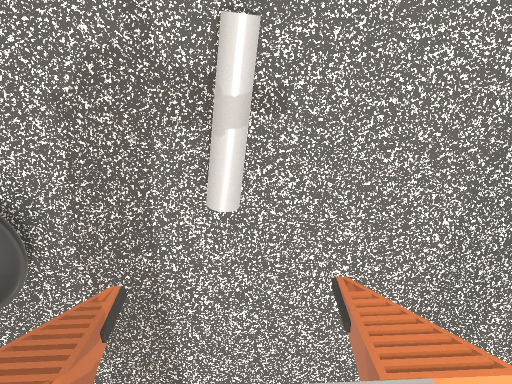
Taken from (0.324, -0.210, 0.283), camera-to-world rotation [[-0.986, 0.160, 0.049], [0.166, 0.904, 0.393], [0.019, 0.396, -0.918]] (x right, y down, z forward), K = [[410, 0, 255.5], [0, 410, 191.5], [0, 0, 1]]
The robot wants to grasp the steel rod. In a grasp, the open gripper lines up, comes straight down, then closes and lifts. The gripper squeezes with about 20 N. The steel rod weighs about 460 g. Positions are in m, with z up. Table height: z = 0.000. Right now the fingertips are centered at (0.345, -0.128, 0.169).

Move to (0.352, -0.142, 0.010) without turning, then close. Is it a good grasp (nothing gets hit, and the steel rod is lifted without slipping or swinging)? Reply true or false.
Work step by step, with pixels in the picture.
Open fingertips: (173, 132) and (274, 128)
Their height above the table: 0.010 m
Way in: clear.
The fingers overlap it by 0.015 m from their tips.
Width at the pads: 0.025 m
Once gripped, the pads press on it about 10° from head-on.
Weight: about 460 g
Center of mass: (231, 117), 0.009 m horizontally from the middle of where it's gripped
The pads can hold that.
Answer: true
